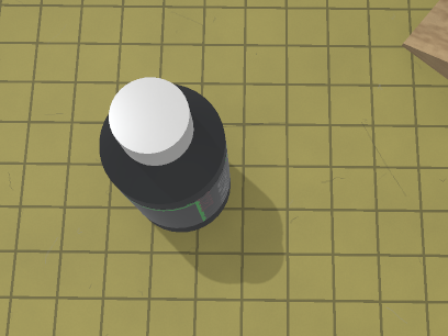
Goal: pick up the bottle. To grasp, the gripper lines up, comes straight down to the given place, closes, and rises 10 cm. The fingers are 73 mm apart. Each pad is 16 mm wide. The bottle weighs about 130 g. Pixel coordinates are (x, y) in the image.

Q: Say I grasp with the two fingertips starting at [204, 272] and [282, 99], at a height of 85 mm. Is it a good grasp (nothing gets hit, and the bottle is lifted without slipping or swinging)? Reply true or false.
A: false
